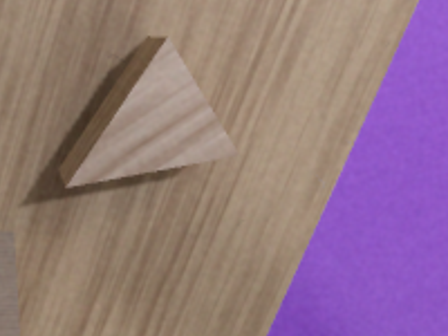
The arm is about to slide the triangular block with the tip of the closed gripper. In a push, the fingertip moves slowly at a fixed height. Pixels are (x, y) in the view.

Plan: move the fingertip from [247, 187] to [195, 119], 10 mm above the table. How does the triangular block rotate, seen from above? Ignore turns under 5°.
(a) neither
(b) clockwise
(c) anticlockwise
c
